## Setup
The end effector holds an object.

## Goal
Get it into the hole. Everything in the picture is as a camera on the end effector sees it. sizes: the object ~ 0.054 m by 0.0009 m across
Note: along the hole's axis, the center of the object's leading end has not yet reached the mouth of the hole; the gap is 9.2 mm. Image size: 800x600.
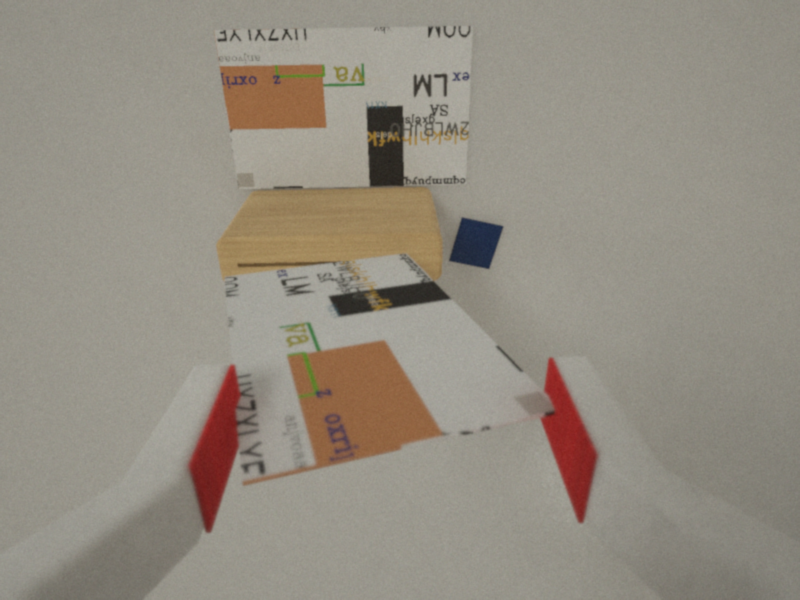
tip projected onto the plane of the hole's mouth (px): (322, 253)
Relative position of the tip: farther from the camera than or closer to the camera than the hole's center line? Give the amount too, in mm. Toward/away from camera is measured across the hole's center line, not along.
3 mm closer
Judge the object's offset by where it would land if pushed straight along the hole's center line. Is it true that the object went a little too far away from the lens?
No
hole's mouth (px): (324, 263)
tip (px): (319, 265)
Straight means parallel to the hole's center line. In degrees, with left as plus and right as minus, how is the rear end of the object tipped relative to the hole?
-15°
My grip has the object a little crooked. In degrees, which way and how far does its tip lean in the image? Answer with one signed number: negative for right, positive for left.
15°
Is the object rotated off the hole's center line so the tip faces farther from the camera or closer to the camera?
farther
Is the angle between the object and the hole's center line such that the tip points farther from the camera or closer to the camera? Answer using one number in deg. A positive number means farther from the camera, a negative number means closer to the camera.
+9
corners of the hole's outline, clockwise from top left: (240, 263), (408, 259), (408, 263), (241, 267)
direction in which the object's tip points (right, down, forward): [-0.31, -0.39, 0.87]
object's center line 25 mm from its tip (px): (336, 298)
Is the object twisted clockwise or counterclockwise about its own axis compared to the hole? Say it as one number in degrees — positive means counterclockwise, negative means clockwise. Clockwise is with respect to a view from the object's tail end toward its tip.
0
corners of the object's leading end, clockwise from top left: (229, 275), (401, 253), (401, 256), (229, 278)
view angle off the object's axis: 22 degrees
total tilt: 17 degrees
